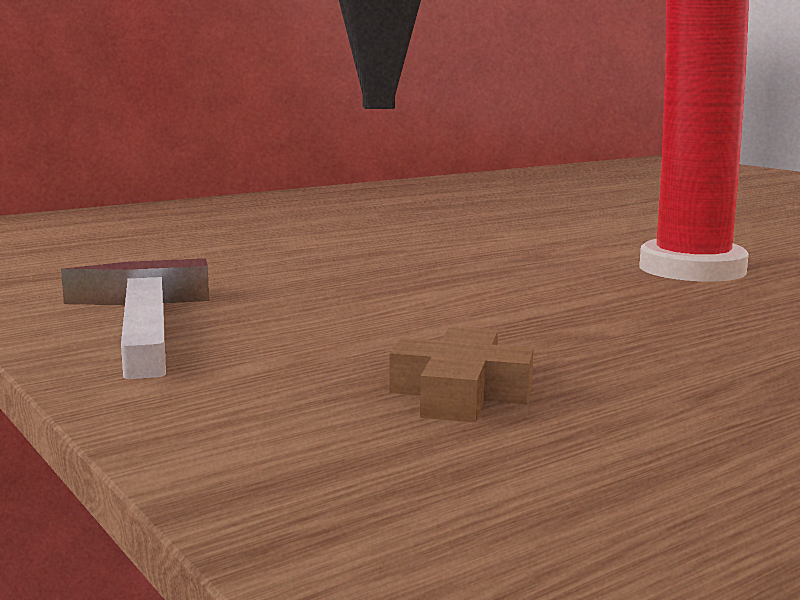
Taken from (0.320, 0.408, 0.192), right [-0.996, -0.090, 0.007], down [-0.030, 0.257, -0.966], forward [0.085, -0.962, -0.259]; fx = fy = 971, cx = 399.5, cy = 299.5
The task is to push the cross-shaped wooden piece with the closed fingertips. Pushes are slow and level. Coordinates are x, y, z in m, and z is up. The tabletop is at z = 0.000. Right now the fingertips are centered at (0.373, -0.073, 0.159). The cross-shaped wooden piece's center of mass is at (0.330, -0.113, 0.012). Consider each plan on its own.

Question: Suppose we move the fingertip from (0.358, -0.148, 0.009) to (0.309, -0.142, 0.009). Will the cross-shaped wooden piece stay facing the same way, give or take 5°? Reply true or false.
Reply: false

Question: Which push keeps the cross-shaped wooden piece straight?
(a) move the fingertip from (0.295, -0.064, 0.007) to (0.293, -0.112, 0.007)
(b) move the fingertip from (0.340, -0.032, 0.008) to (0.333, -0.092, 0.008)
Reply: (b)

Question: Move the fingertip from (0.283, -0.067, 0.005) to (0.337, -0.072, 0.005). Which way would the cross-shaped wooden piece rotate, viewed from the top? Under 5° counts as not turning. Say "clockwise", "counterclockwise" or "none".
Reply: clockwise

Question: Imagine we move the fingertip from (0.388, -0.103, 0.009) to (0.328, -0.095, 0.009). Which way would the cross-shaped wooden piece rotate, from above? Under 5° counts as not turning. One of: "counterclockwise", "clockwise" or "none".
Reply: counterclockwise

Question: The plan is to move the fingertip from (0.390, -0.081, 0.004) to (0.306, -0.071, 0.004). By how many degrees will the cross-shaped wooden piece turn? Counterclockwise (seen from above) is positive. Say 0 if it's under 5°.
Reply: 51

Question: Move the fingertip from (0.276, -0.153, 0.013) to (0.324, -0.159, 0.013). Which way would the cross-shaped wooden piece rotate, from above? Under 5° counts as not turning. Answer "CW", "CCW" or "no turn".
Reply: CCW
